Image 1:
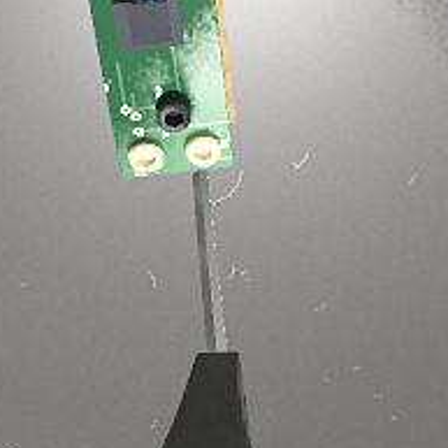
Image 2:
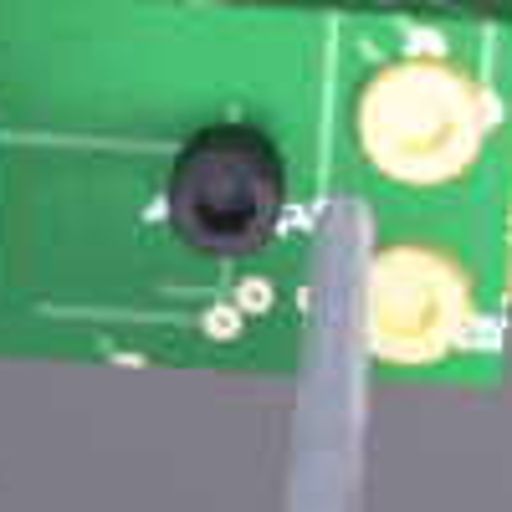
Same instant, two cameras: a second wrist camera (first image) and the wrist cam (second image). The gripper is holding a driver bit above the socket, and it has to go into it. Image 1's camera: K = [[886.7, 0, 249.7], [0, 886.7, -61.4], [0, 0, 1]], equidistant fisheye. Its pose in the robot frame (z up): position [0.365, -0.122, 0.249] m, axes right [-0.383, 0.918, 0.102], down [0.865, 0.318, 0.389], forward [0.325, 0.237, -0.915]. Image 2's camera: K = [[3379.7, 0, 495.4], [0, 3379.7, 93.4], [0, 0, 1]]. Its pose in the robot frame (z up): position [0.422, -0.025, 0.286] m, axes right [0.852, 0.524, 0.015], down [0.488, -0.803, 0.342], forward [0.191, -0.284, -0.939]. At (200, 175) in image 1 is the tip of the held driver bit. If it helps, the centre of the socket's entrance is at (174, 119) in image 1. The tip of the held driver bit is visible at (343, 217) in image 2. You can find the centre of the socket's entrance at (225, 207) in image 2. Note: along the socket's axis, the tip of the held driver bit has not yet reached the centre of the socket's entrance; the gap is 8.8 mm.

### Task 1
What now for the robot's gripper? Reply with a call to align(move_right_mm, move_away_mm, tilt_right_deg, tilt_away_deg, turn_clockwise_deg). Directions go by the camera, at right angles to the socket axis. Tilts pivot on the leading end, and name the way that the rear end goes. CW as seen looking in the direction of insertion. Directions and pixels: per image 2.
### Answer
align(-6.0, 3.8, 0, 0, 0)
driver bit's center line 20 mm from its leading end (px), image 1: (207, 256)
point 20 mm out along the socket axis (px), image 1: (177, 191)
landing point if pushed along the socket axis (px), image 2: (347, 154)
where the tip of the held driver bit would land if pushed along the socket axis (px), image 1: (197, 145)
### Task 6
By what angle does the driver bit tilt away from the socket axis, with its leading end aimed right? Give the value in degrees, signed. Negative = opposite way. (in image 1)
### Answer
0.0
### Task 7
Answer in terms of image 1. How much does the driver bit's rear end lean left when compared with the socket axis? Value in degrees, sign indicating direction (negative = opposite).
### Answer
0.0
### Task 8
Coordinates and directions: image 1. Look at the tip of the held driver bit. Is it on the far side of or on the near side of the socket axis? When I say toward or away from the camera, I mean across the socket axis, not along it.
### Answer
far side
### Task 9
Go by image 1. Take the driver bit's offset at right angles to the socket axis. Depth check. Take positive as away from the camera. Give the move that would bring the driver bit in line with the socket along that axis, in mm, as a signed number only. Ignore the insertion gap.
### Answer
-6
